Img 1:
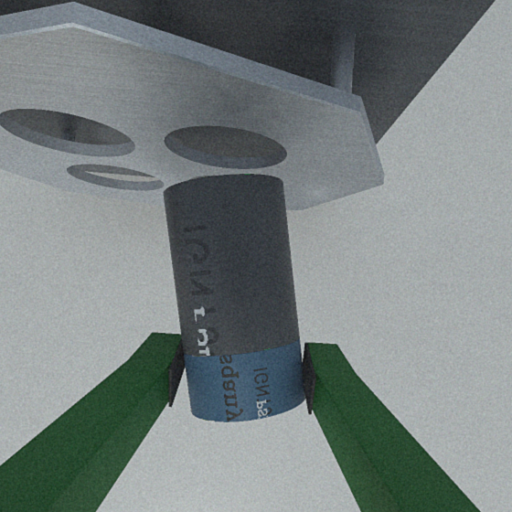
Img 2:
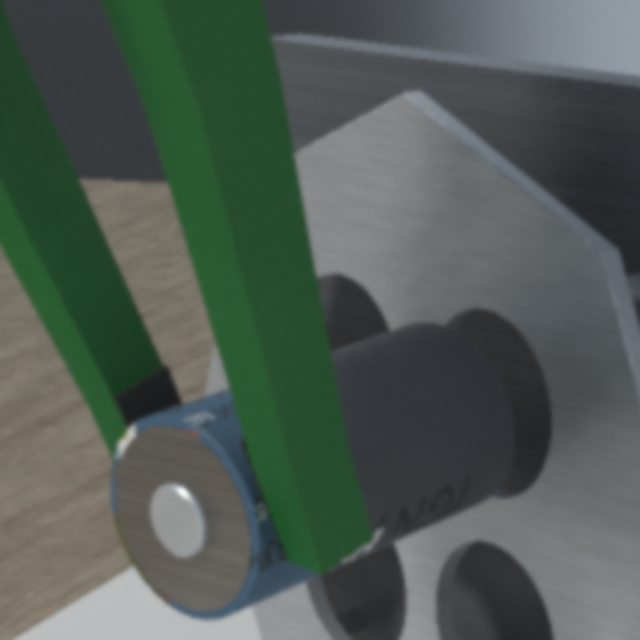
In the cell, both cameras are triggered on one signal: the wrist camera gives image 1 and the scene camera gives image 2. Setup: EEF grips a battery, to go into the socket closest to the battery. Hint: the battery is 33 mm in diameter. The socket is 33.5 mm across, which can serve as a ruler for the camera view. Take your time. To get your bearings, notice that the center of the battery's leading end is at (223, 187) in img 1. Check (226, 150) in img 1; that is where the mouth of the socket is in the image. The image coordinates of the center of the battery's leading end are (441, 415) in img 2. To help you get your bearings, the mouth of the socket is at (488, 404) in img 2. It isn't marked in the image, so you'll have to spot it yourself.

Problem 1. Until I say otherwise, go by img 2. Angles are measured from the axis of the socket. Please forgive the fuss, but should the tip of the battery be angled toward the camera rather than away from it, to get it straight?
Yes

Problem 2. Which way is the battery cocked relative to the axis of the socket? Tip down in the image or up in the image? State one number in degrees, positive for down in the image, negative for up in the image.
-6.1

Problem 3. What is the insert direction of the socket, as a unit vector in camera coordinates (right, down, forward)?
[0.77, -0.20, 0.61]

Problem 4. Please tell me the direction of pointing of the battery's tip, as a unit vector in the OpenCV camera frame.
[0.63, -0.29, 0.72]

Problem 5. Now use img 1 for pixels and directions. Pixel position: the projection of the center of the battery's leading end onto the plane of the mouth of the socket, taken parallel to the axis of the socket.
(226, 150)

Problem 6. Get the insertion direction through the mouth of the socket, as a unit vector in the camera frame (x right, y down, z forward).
[0.07, -1.00, -0.01]

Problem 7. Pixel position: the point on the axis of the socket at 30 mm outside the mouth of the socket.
(219, 258)

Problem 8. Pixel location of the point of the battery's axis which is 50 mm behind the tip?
(244, 365)

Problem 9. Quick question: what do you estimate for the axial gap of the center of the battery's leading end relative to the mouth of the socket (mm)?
10.3 mm

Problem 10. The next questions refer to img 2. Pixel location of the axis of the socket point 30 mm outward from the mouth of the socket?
(349, 436)

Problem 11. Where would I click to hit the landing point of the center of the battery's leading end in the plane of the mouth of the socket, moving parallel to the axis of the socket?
(488, 404)

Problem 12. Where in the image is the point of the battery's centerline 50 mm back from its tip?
(232, 498)

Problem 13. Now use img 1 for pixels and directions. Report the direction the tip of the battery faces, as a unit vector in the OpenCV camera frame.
[-0.11, -0.99, -0.07]

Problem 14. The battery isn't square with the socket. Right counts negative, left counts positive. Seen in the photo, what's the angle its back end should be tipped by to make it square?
10.7°

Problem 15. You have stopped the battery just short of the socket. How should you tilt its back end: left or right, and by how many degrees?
Left, 10.7°

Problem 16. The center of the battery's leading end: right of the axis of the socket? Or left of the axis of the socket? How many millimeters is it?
0.0 mm

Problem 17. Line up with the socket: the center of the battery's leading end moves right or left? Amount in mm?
0.0 mm
